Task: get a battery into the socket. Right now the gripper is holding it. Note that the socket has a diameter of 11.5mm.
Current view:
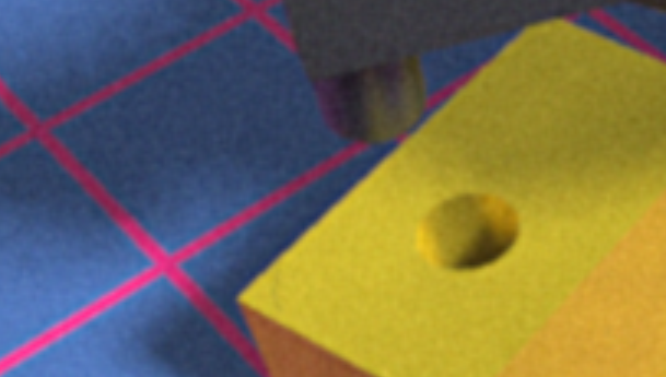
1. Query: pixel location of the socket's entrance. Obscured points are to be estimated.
[468, 231]
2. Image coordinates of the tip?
[374, 104]
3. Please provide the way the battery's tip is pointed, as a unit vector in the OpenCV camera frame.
[-0.04, 0.56, 0.83]
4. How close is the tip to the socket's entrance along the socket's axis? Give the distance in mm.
20.5 mm
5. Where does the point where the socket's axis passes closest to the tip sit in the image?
[433, 95]
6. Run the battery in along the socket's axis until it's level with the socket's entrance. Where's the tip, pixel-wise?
[414, 239]
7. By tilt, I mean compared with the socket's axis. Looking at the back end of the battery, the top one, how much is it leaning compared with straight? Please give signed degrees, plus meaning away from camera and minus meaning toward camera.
-9°
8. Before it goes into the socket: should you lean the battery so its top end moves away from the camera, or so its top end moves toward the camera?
away
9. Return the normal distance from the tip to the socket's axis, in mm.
5.8 mm
